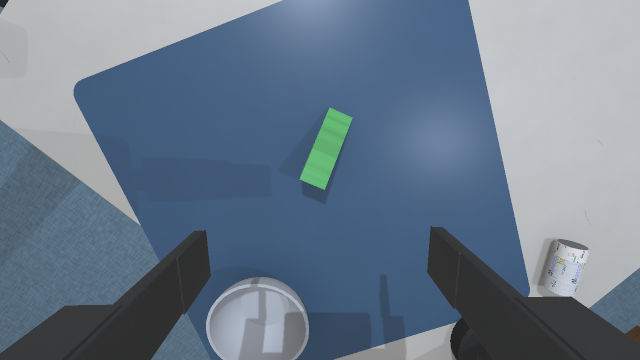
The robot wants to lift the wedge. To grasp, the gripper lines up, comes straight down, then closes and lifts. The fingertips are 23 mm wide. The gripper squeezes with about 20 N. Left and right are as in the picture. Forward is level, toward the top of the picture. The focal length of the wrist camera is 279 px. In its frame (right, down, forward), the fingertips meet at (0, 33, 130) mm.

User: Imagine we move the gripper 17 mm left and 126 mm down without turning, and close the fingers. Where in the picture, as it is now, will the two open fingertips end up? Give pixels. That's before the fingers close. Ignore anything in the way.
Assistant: (242, 188) and (355, 186)

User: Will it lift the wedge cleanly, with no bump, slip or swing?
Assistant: No

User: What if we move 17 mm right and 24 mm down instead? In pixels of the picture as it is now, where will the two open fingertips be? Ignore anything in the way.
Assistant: (256, 233) and (443, 230)

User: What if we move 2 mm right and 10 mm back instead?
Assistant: (213, 272) and (430, 268)

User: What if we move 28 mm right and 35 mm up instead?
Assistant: (250, 301) and (548, 296)

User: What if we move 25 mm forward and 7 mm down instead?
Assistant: (209, 197) and (427, 194)
